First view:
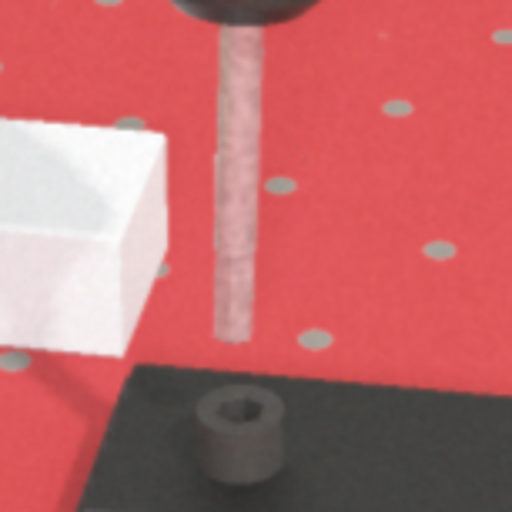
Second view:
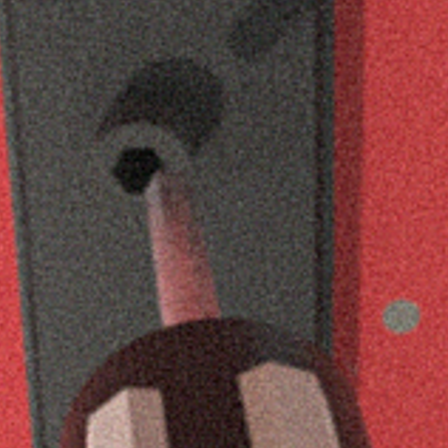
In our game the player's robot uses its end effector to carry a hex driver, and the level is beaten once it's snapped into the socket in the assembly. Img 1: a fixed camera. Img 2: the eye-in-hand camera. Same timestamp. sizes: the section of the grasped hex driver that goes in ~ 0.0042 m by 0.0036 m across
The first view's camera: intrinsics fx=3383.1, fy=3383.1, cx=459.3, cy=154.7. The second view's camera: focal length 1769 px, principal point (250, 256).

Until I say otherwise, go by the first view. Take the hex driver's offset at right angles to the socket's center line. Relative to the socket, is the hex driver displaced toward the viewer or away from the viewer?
Away from the viewer
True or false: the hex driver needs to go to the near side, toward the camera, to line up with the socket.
True
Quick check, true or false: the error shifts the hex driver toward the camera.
False
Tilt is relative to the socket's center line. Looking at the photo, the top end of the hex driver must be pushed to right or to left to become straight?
left
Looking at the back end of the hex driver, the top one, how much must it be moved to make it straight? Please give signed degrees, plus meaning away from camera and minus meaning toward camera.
-6°
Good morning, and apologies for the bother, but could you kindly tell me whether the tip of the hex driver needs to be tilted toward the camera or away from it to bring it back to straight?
Away
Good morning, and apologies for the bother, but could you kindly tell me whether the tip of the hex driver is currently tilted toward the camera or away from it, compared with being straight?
Toward
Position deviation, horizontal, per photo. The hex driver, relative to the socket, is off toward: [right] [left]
Left
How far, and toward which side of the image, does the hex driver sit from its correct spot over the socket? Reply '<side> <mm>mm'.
left 0.7mm
